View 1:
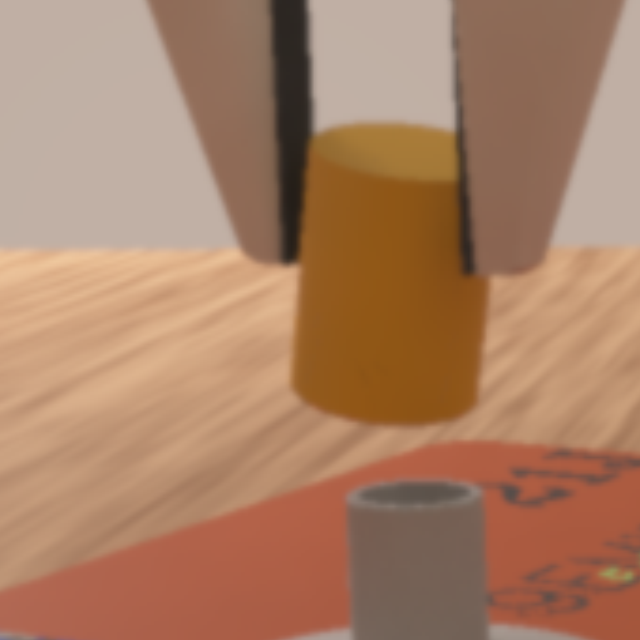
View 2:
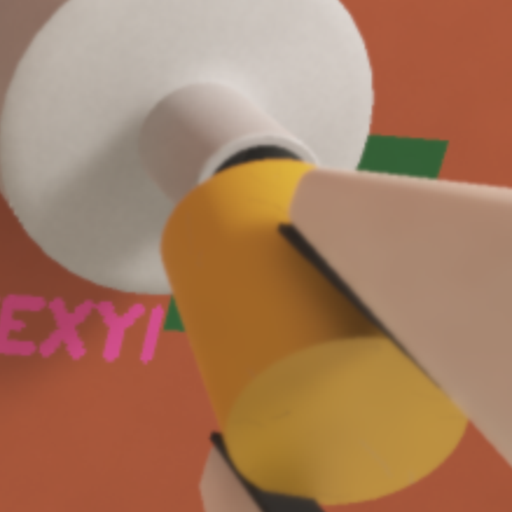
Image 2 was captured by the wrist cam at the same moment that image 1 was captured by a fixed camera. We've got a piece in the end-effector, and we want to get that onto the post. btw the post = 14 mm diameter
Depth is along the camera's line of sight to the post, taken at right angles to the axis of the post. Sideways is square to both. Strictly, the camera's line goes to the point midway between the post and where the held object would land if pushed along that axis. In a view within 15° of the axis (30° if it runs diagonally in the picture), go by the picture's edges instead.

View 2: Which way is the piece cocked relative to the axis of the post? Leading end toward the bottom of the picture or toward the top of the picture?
up
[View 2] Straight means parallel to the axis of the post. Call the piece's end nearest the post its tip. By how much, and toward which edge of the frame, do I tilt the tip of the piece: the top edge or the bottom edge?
13° toward the bottom edge
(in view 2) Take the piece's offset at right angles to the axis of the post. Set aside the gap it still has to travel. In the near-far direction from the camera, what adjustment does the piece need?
Move it farther from the camera.
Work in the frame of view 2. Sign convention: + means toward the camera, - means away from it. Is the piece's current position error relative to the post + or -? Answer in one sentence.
The error is +.
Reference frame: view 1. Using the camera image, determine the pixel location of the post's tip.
[414, 493]
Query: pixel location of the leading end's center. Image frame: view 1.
[383, 391]
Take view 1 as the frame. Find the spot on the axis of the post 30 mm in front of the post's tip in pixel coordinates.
[402, 198]
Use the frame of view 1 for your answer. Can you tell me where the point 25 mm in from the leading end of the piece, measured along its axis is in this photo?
[407, 151]
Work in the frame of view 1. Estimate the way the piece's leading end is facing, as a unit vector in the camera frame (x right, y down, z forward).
[-0.08, 0.94, 0.33]
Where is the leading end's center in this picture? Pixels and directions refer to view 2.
[260, 237]
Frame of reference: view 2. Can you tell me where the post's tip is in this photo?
[257, 195]
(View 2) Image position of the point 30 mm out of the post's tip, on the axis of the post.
[411, 339]
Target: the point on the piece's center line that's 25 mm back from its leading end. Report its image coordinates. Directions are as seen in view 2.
[345, 423]
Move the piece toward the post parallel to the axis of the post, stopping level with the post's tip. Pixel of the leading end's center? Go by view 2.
[213, 190]
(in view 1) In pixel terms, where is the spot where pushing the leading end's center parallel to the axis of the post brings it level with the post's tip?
[387, 502]
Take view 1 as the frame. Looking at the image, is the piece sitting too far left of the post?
Yes
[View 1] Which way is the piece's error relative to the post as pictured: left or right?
Left
